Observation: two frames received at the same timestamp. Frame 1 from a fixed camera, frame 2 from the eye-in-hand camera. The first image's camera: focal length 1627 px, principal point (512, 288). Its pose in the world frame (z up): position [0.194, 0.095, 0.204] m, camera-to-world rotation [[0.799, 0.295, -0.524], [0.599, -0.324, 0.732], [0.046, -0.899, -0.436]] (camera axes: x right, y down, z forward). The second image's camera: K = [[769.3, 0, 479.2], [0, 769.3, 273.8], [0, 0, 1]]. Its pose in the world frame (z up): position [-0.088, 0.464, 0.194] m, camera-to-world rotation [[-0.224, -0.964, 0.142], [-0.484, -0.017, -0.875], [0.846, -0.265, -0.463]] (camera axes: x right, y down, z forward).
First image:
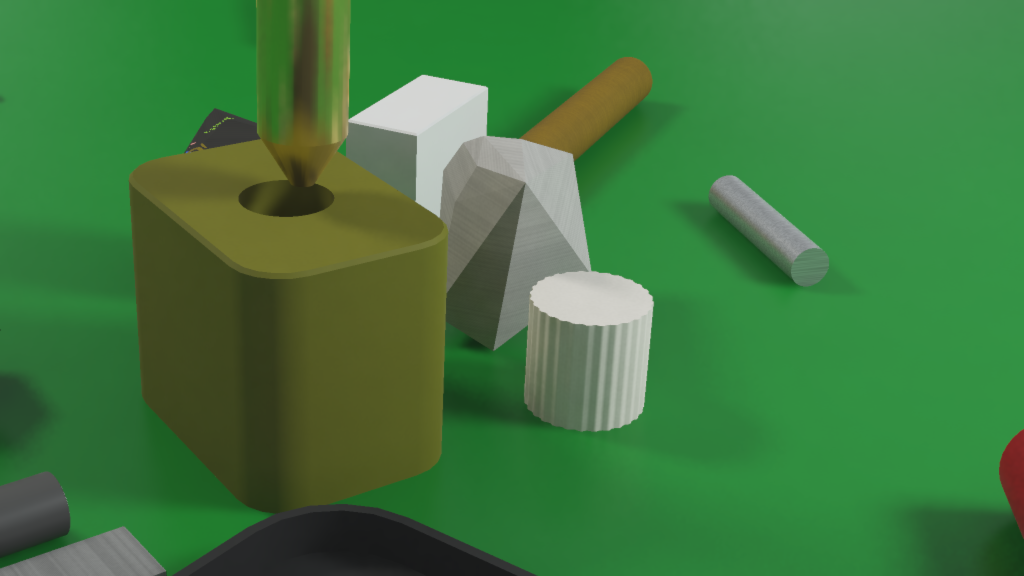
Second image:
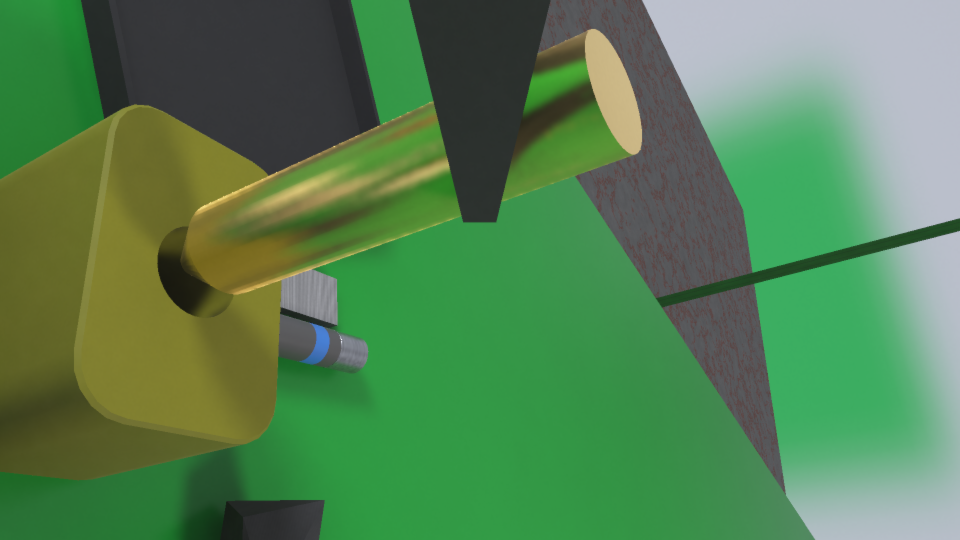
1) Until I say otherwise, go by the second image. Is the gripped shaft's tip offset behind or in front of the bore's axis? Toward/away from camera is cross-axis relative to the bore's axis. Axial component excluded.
in front
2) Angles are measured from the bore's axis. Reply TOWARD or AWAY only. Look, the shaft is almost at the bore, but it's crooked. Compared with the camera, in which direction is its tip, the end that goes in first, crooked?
AWAY
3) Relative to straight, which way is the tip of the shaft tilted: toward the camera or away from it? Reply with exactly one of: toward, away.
away
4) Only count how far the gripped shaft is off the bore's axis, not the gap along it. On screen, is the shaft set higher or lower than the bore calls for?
higher
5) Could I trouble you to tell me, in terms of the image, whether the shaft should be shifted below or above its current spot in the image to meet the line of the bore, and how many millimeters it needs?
Below, 2.4 mm
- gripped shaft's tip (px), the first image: (302, 182)
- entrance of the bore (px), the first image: (286, 197)
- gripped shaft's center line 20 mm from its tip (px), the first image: (302, 98)
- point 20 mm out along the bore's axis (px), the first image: (285, 114)
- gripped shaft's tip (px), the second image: (191, 263)
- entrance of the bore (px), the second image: (198, 271)
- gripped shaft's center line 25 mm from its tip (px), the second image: (269, 231)
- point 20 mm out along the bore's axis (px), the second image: (260, 247)
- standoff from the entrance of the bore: 2.8 mm
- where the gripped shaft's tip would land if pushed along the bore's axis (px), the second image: (182, 266)
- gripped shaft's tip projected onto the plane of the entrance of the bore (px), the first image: (302, 194)
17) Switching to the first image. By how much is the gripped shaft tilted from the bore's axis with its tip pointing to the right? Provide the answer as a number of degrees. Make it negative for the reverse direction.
-1
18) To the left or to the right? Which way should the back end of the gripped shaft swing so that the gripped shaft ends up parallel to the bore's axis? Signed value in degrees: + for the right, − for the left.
-1
